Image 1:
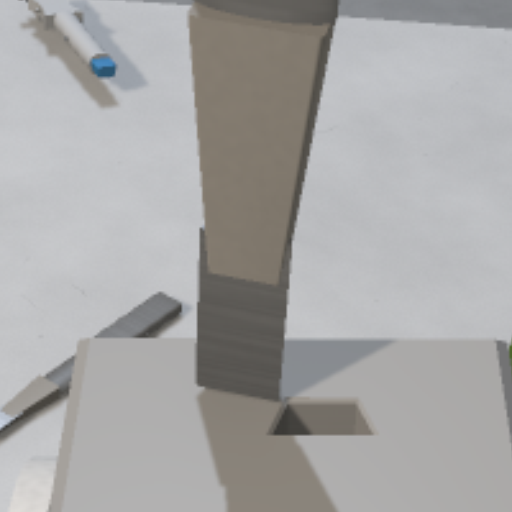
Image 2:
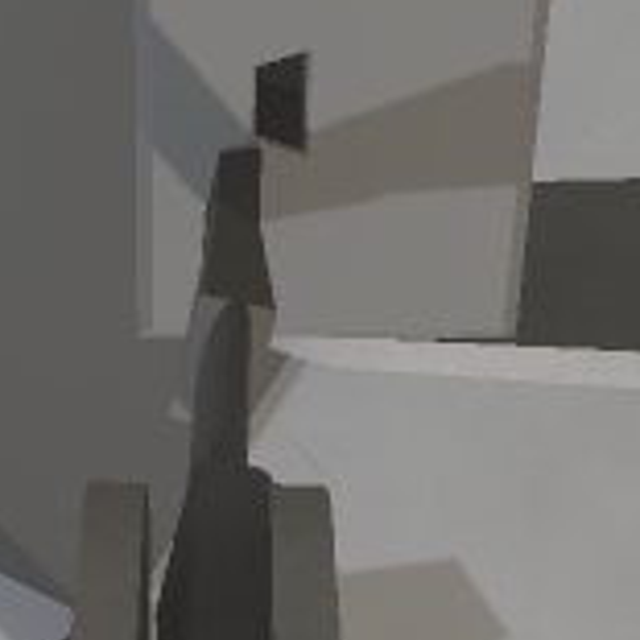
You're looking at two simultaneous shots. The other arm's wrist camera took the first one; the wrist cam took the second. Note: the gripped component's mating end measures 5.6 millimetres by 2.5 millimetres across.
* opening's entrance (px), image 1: (322,415)
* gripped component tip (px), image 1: (241,382)
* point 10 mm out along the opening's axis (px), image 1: (325,290)
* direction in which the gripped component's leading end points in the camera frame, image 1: [-0.07, 0.71, 0.70]
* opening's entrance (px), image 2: (280,102)
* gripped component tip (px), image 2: (231,184)
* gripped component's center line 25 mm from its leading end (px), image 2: (223,360)
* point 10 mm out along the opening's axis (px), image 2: (283,173)
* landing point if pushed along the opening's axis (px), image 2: (231,182)
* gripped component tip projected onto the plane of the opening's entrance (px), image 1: (241,386)

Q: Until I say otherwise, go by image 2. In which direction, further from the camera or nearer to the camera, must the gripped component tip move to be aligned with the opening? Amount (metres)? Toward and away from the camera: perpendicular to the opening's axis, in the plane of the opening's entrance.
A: nearer, 0.005 m

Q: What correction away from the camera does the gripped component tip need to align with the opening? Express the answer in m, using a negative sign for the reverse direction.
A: -0.005

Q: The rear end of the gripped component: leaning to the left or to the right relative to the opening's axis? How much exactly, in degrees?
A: left, 1°

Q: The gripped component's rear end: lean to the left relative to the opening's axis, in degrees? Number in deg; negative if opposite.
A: 1

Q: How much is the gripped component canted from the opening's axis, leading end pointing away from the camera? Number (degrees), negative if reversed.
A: 4

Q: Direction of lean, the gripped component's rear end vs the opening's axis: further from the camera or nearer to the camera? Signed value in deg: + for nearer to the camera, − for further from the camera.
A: 4

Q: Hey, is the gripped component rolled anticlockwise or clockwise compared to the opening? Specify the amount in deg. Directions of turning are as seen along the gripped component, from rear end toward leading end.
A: clockwise, 12°

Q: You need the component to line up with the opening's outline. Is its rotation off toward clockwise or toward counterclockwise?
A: It's off toward clockwise.

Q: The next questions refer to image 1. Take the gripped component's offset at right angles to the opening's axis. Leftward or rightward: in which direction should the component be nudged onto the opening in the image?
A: Rightward

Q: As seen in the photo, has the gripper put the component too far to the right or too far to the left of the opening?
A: It has put it too far to the left.
